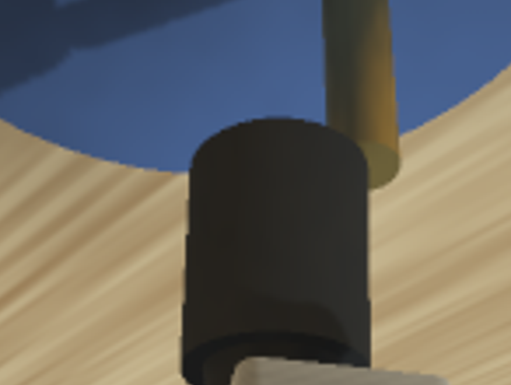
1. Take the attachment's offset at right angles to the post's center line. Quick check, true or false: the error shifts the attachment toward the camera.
True
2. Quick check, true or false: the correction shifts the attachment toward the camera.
False
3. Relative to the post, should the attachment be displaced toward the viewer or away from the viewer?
Away from the viewer
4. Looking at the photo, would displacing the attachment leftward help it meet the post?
No
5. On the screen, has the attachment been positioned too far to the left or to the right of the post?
It has been positioned too far to the left.
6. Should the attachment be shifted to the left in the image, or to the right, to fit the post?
It should be shifted to the right.
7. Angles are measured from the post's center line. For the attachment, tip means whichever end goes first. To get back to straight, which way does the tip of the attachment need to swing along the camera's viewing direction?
Away from the camera
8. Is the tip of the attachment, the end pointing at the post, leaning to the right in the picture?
Yes
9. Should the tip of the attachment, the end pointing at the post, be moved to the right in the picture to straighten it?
No
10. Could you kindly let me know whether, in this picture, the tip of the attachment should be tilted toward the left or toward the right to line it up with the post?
The tip should be tilted toward the left.
